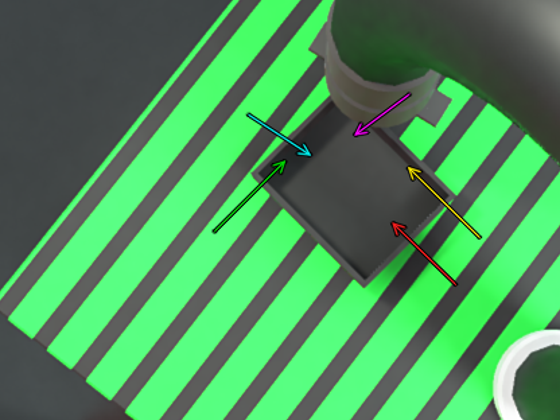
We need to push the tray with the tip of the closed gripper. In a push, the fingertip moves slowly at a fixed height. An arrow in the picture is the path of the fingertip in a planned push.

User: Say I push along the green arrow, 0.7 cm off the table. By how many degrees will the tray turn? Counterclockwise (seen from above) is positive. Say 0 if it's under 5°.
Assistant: -22
